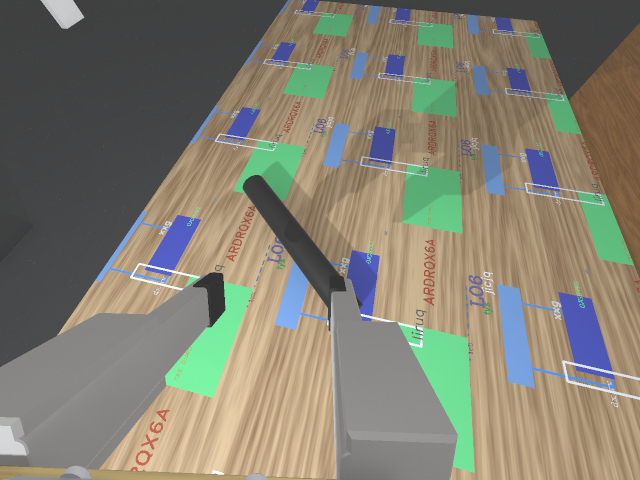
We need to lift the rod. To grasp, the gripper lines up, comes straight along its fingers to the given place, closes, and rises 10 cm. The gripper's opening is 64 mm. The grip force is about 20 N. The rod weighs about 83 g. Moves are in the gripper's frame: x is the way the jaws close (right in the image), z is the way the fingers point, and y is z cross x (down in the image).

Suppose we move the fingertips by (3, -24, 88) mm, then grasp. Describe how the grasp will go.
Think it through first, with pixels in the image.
Open fingertips: (263, 230) and (331, 231)
Their height above the table: 25 mm
Way in: clear.
The fingers overlap it by 10 mm from their tips.
They meet a corner or a slope.
That's too steep for friction to hold.
Answer: It slips out of the fingers as they lift.
